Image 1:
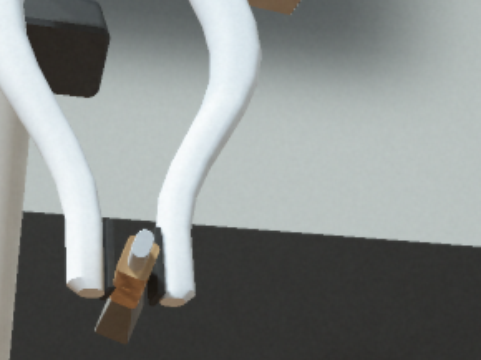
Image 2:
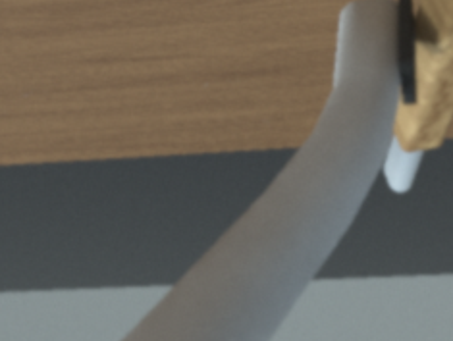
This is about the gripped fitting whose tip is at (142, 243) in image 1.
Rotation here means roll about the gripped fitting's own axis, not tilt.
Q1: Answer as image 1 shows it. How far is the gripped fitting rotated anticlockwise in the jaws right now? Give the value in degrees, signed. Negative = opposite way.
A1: -19

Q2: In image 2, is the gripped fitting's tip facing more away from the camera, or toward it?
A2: Away

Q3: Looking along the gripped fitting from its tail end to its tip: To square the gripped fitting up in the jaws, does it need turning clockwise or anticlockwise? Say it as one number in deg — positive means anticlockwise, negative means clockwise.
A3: -19

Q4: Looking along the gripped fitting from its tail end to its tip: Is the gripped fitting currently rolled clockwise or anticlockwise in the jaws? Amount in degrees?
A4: Anticlockwise, 19°
